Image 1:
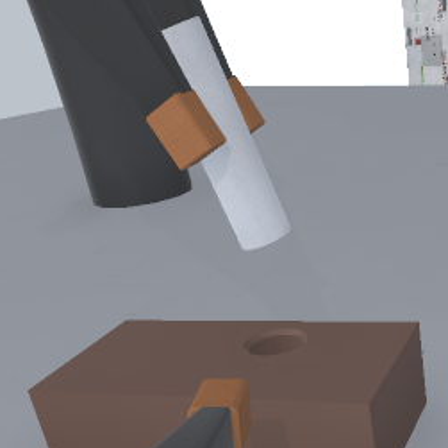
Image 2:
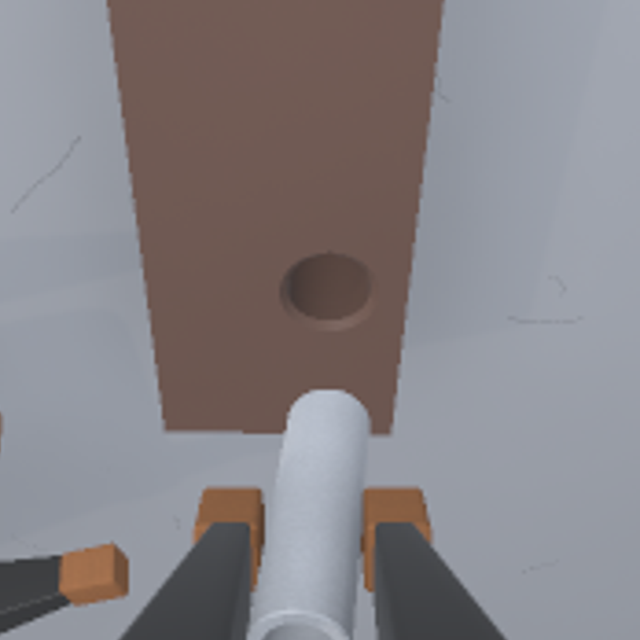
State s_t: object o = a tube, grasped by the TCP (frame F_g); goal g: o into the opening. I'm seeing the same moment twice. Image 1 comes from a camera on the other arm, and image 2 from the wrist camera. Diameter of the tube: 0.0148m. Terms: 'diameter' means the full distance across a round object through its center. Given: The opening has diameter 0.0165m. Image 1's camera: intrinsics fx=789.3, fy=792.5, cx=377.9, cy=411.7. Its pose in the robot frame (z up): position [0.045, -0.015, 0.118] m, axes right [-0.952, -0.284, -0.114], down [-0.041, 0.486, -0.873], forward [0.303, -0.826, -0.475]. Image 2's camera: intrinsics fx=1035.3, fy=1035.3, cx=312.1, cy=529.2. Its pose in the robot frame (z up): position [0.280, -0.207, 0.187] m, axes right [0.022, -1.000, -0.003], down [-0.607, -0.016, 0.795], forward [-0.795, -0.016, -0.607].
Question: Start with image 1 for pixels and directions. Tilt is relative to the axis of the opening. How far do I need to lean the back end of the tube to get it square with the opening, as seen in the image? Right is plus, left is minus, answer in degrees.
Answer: 14°
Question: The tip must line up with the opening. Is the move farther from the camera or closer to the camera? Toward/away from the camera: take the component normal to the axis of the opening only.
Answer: Farther
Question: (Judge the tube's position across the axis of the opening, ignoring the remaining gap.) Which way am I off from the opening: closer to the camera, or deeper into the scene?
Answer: Closer to the camera.
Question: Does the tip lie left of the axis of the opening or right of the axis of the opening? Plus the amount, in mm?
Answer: 3 mm right
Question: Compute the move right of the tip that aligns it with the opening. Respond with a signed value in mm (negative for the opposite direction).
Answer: -3
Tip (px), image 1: (266, 237)
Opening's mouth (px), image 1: (275, 341)
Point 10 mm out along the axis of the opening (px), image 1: (269, 310)
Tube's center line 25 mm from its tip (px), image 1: (227, 150)
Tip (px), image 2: (328, 424)
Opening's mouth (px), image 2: (329, 293)
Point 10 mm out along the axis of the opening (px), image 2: (329, 328)
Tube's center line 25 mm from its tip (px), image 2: (317, 510)
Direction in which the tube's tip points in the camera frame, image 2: [0.09, -0.63, 0.77]
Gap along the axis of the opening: 32 mm
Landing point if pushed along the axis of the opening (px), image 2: (327, 307)
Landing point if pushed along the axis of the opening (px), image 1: (285, 341)
